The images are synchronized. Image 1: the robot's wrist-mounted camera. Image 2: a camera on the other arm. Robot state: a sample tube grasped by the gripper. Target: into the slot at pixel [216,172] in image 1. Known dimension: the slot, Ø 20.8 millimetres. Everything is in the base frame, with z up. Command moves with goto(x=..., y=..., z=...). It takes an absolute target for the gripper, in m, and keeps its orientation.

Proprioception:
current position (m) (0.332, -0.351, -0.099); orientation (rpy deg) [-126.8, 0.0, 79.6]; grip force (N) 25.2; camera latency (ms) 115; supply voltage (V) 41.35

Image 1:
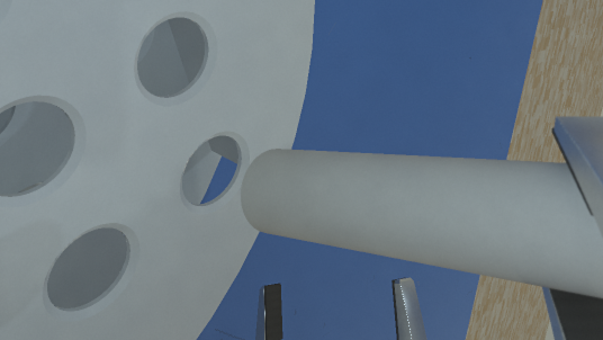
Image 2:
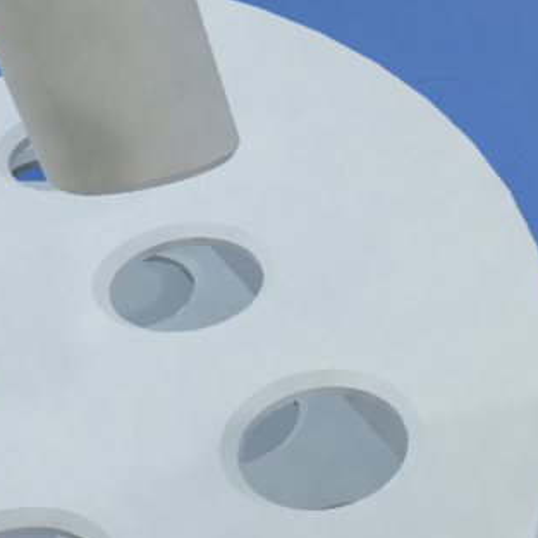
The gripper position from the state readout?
(0.332, -0.351, -0.099)
